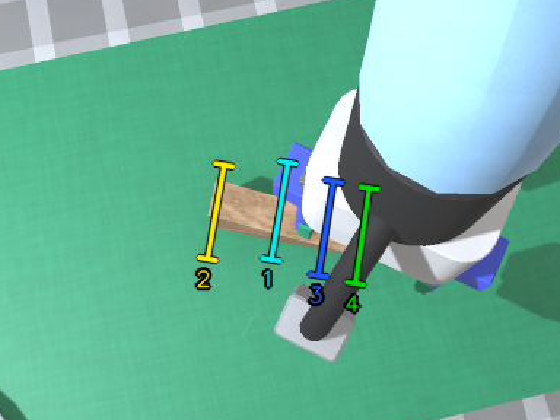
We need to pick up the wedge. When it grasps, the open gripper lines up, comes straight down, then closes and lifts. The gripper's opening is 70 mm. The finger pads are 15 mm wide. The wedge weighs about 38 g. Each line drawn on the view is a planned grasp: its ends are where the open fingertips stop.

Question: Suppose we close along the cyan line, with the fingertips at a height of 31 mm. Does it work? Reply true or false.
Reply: false
